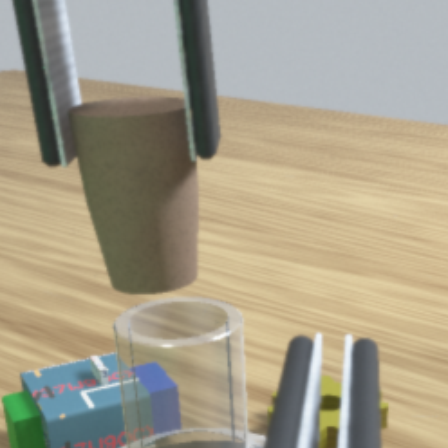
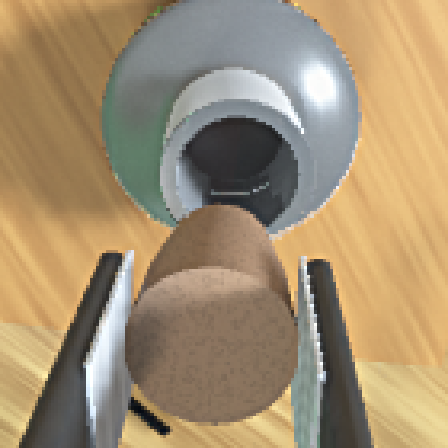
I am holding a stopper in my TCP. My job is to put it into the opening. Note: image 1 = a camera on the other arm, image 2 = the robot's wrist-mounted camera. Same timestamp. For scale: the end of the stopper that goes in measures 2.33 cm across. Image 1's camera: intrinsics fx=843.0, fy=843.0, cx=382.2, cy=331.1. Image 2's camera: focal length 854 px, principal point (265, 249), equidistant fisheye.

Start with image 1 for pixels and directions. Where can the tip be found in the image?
(154, 279)
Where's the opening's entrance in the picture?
(178, 319)
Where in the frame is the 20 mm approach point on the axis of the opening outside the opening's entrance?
(172, 239)
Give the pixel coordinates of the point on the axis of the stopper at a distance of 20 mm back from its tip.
(142, 191)
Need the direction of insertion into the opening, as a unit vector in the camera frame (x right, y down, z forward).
[-0.02, 0.92, 0.40]
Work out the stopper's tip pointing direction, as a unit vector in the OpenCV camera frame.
[0.02, 0.91, 0.41]
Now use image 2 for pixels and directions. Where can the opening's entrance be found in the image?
(237, 176)
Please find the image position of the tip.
(219, 253)
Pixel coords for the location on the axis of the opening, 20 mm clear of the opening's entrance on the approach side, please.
(240, 209)
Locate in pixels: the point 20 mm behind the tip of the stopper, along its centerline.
(215, 298)
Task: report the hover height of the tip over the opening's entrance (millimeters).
14.1
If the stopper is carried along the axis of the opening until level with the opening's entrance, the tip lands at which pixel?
(219, 227)
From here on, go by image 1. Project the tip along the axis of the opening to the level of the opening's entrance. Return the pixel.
(160, 337)
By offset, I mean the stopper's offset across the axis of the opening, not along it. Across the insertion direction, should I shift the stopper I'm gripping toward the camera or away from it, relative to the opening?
I should shift it away from the camera.
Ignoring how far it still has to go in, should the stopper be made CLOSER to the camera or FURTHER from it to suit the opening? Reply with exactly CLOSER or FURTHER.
FURTHER
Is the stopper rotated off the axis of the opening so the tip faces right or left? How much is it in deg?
2° right
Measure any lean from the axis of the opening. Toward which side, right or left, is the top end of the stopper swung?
left
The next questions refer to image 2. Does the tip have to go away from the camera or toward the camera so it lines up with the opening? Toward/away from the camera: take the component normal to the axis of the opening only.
toward
